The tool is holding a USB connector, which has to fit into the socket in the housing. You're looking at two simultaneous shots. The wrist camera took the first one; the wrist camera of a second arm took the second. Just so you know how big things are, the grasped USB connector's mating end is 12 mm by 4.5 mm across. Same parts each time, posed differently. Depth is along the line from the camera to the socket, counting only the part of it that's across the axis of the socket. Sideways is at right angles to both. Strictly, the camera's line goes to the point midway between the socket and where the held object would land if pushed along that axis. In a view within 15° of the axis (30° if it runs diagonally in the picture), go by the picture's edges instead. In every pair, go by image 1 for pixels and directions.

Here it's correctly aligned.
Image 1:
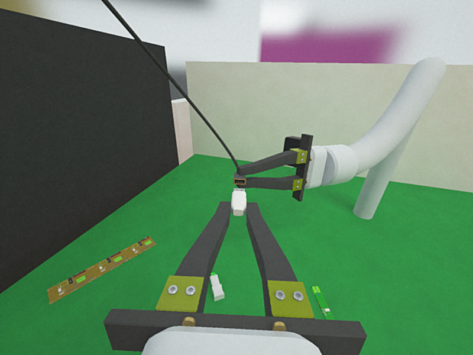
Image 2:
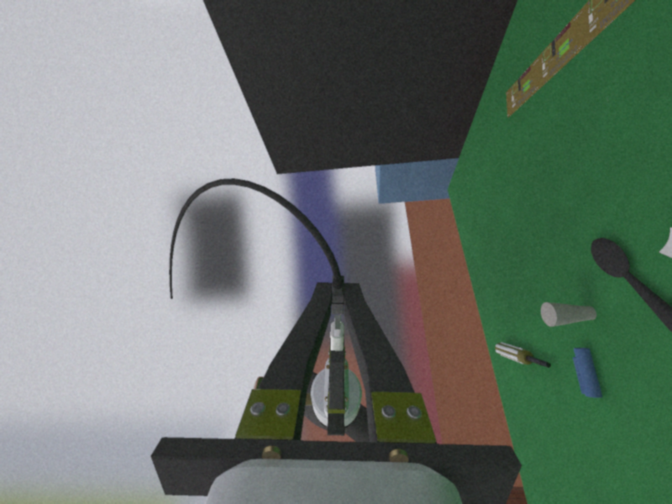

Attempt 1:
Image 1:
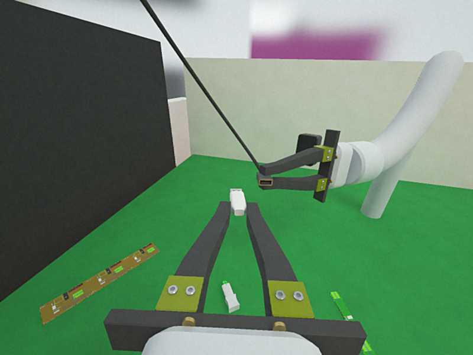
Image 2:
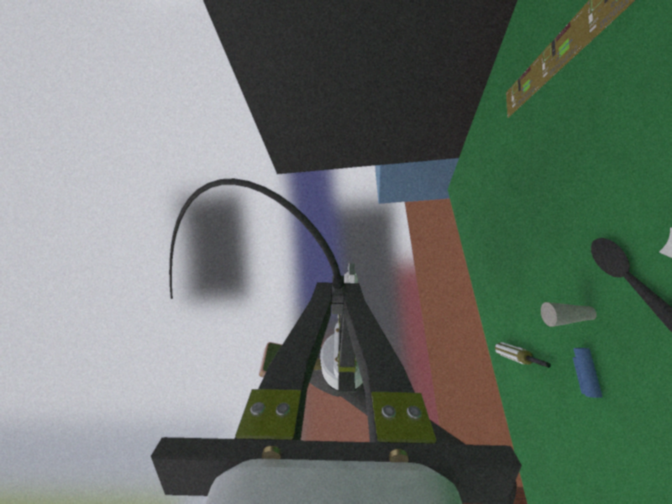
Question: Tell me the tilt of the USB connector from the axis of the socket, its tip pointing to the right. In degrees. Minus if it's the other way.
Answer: -3.1
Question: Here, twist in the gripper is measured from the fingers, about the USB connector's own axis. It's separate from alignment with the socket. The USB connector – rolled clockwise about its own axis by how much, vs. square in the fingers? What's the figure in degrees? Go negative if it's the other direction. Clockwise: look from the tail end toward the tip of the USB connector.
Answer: 0.0
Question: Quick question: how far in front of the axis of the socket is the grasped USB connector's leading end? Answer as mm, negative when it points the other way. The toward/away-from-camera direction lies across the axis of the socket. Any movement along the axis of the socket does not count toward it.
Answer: -2.2
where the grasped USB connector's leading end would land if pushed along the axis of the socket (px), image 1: (235, 190)

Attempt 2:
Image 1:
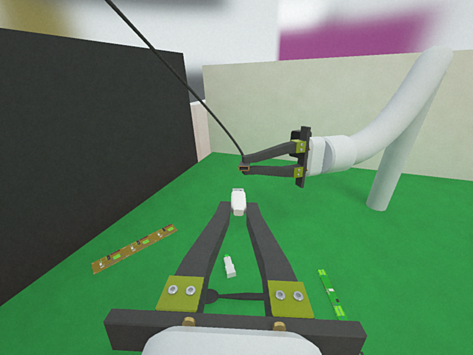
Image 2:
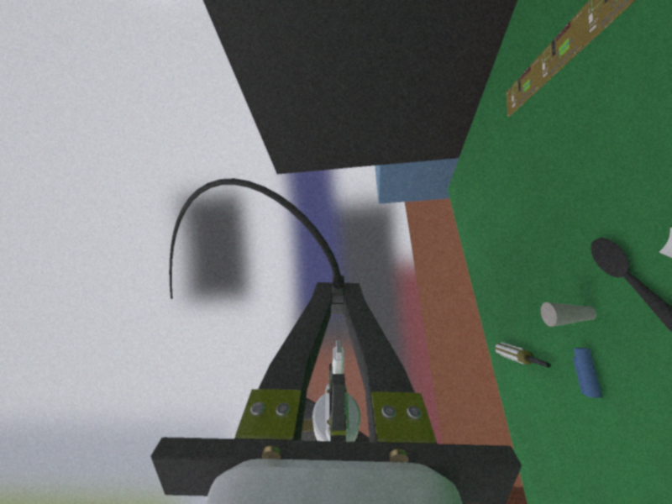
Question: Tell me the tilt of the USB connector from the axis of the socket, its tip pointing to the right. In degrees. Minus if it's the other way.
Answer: -6.8
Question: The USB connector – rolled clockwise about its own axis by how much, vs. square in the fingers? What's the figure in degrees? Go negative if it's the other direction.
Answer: 0.0
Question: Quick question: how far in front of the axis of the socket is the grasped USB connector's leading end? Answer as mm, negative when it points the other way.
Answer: -1.7
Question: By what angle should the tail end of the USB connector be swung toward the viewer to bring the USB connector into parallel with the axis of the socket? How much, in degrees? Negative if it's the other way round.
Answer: -2.0
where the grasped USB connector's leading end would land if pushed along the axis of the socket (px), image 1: (243, 169)

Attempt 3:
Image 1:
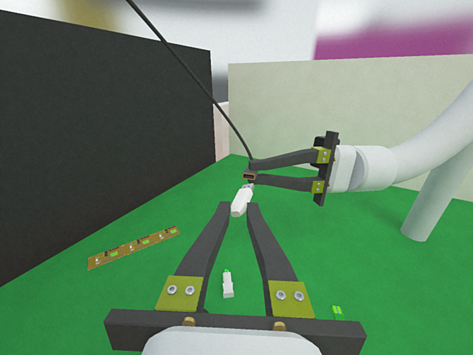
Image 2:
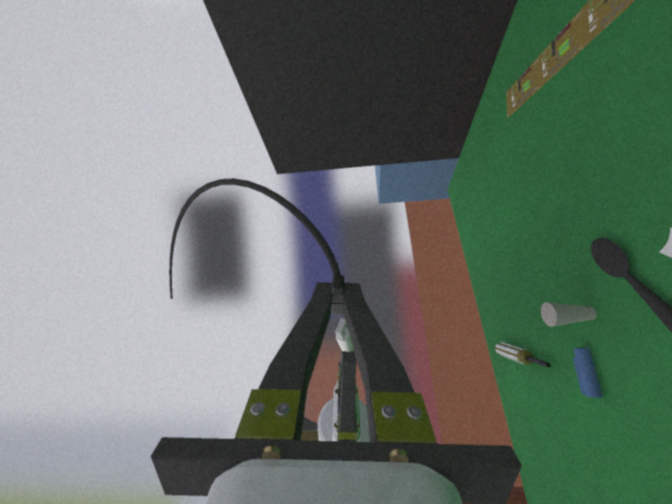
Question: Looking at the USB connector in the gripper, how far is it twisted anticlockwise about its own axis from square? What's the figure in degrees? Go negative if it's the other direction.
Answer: 23.4
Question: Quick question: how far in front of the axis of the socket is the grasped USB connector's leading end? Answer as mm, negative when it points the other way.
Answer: -0.5
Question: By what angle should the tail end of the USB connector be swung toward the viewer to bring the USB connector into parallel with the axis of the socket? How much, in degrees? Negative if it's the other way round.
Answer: 11.5
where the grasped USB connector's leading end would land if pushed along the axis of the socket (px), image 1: (252, 178)

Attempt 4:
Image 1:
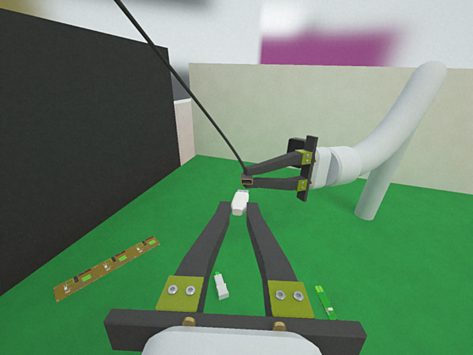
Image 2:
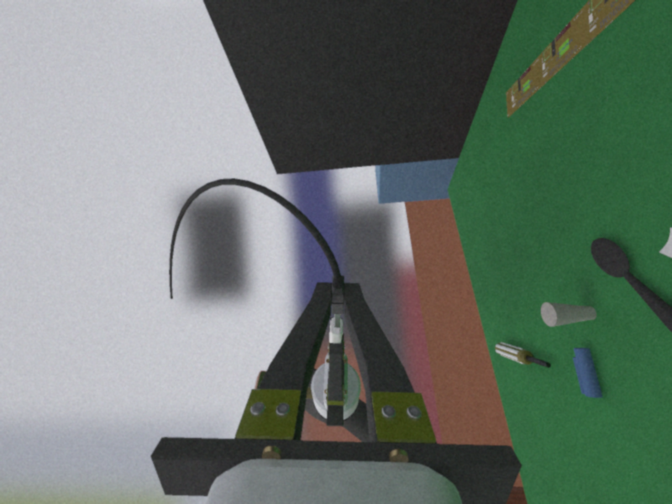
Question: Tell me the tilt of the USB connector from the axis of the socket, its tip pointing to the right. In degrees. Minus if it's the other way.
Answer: 6.7
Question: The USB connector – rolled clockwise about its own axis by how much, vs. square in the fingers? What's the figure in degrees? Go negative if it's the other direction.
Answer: 0.1
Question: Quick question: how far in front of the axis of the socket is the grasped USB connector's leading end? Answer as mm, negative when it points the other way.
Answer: 0.5
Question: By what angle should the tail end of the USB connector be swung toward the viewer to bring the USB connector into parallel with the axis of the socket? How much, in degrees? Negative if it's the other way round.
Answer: -2.7
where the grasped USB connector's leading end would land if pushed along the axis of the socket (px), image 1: (243, 181)
